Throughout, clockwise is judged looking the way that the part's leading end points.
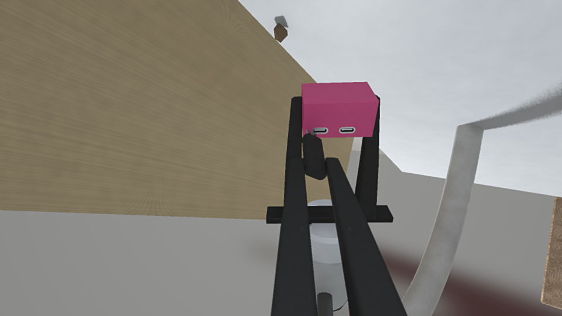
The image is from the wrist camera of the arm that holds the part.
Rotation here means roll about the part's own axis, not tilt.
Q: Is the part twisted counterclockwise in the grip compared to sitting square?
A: no
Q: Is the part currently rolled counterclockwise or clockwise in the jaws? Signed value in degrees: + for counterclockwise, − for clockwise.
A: -31
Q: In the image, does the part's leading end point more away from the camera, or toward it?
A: away
